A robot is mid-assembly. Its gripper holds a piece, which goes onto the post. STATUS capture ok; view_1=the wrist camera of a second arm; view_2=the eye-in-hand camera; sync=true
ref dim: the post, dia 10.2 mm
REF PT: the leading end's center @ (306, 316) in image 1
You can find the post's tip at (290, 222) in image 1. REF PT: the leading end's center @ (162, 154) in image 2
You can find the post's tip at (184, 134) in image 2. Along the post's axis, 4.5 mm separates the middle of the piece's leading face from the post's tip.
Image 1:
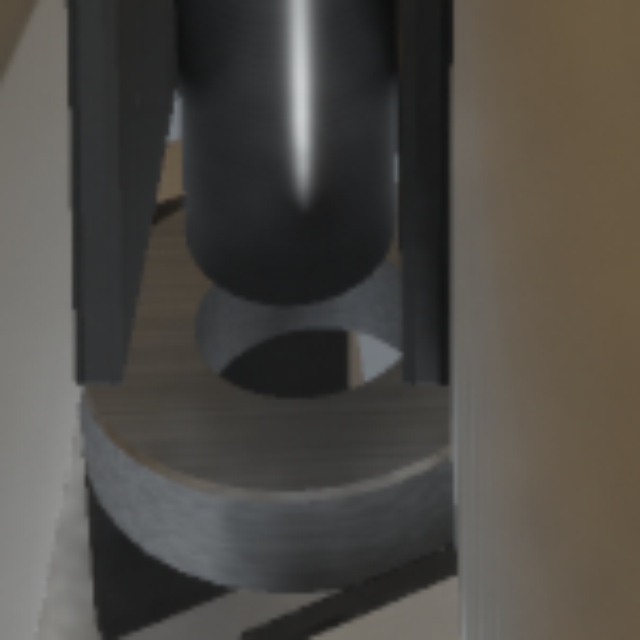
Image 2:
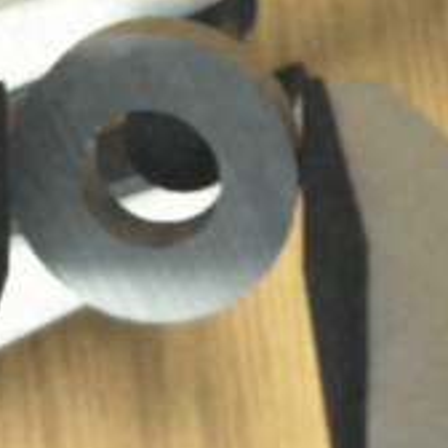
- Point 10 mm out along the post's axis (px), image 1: (293, 372)
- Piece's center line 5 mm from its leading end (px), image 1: (313, 402)
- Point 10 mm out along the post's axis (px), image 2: (183, 181)
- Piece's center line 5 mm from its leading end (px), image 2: (149, 178)
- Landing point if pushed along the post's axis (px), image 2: (163, 134)
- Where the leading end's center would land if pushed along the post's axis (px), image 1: (305, 247)
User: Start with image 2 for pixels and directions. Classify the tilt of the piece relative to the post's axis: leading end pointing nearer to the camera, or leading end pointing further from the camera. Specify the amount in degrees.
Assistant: 1° nearer
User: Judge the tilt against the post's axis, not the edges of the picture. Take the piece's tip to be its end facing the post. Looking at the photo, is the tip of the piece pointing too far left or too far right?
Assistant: It's pointing too far right.
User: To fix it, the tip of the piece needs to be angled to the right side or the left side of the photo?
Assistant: It needs to be angled to the left side.
